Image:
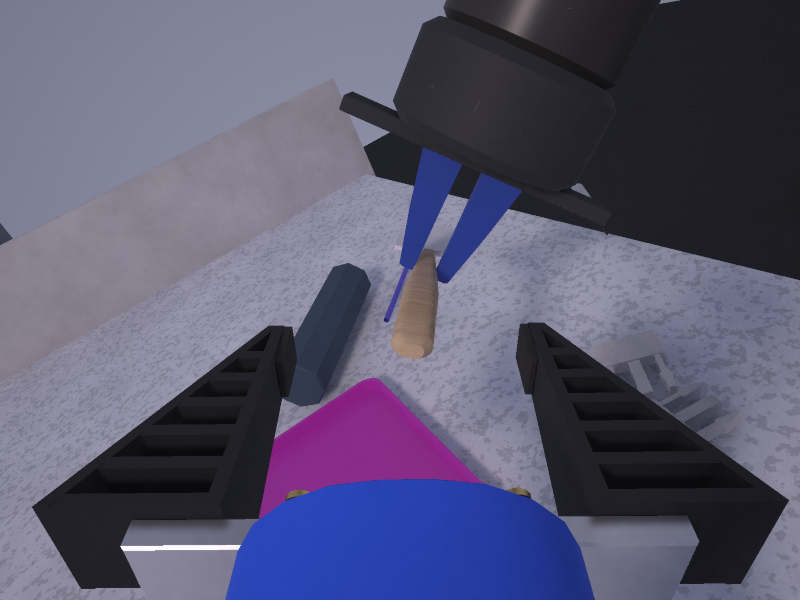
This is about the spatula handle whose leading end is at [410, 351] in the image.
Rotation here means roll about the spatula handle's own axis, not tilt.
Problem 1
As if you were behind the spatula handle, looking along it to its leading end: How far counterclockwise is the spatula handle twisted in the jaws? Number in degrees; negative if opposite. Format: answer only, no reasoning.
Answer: -16
